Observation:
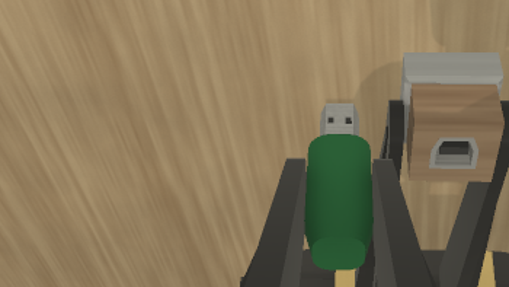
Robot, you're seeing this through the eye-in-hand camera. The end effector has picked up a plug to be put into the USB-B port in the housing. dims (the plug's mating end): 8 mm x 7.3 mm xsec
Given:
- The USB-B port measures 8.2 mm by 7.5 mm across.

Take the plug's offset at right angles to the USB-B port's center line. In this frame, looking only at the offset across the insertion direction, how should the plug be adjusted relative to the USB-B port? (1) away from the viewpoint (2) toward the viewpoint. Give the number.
1
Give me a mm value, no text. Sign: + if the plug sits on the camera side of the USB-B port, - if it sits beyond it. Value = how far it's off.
15.7
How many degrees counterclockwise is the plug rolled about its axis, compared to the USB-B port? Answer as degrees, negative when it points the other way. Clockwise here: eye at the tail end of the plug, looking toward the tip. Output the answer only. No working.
-0.6
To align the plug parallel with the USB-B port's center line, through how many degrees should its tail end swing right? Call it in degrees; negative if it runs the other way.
-1.2
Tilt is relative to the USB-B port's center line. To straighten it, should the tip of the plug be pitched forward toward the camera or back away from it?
The tip should be pitched forward toward the camera.
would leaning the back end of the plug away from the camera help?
yes
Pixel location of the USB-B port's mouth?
[454, 153]
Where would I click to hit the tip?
[339, 115]
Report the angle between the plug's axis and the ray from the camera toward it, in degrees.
40.4°
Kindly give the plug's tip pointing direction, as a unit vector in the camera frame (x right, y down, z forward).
[0.03, -0.71, 0.71]
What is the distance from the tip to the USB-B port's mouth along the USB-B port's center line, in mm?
2.6 mm
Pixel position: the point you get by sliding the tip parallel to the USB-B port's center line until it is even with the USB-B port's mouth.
[339, 107]
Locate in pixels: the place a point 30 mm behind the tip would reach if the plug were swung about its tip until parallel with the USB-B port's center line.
[335, 227]
